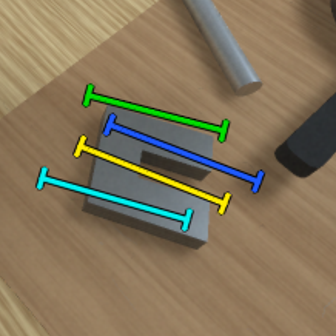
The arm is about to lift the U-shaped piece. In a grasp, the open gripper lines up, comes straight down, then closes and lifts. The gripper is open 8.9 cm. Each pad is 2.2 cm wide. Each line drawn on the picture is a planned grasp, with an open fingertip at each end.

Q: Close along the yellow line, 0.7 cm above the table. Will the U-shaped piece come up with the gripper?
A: Yes.
